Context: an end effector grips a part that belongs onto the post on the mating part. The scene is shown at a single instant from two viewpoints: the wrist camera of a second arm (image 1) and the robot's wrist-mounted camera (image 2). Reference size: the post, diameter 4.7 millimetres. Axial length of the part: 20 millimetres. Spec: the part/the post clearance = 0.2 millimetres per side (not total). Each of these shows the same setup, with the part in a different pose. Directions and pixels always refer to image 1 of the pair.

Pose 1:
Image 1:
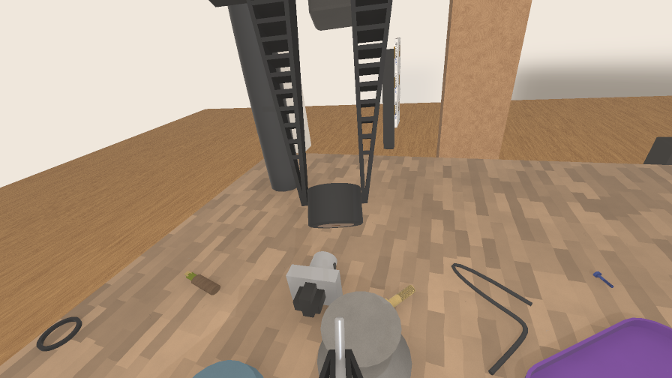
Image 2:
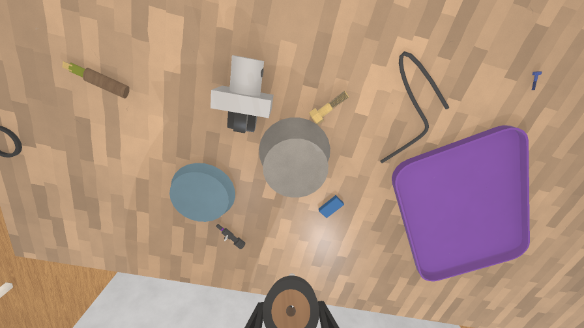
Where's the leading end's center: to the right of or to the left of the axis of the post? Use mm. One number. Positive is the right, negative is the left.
-0.7

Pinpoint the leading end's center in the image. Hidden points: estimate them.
[335, 225]

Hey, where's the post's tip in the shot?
[339, 317]

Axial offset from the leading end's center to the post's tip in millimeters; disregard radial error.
45.7 mm

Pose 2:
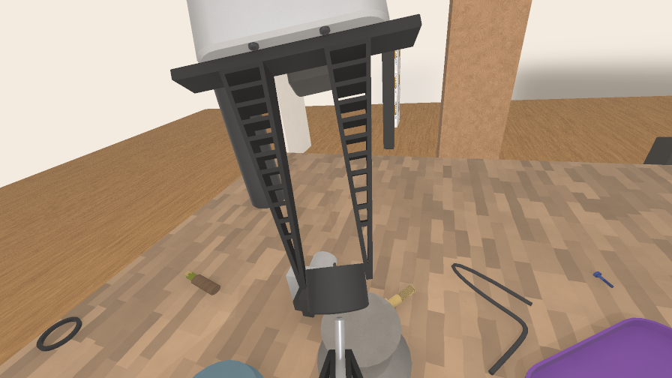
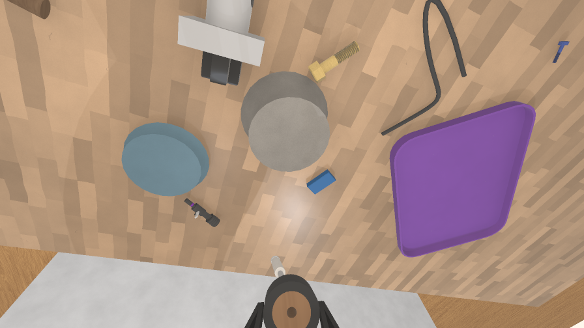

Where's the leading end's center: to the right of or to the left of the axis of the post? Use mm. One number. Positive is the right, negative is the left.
-0.1

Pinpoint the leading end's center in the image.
[338, 308]

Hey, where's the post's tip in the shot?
[339, 317]

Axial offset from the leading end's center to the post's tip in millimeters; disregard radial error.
4.3 mm

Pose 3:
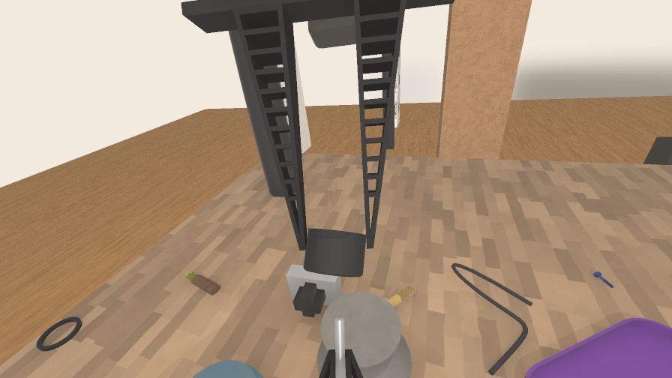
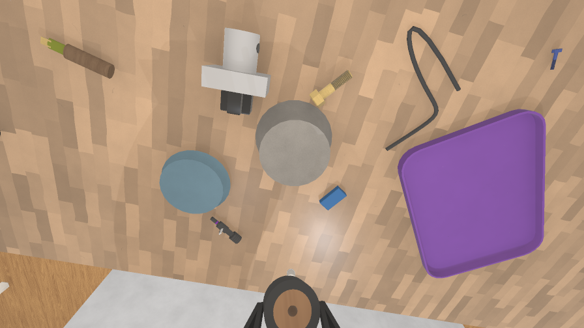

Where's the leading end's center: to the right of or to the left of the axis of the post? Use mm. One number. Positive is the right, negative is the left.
-2.7

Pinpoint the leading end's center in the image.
[332, 272]

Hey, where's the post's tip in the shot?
[339, 317]

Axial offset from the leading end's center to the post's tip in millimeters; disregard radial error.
21.6 mm

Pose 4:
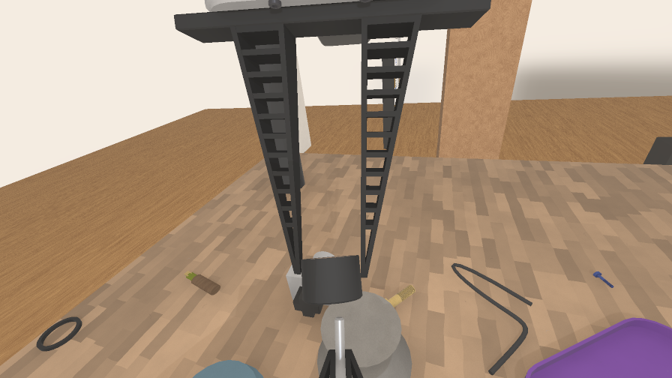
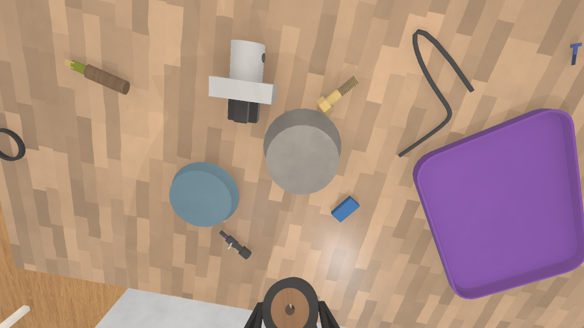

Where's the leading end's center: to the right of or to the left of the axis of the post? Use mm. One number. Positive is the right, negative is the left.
-3.0

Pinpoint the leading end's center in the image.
[332, 298]

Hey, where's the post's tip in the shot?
[339, 317]

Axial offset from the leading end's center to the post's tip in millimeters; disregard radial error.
8.7 mm

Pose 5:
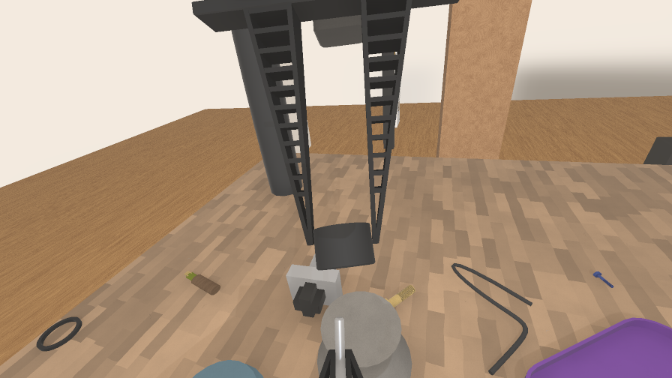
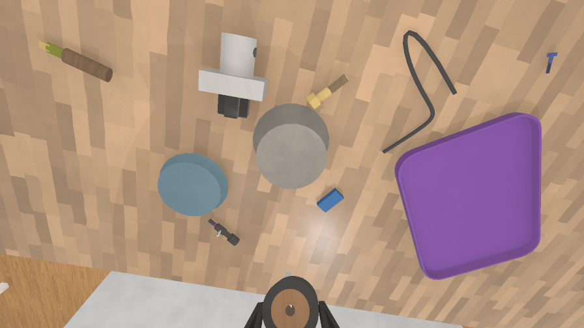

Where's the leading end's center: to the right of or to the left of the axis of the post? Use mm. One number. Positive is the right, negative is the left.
4.1

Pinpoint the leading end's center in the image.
[346, 267]

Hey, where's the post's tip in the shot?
[339, 317]

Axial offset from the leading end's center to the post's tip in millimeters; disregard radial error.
24.0 mm
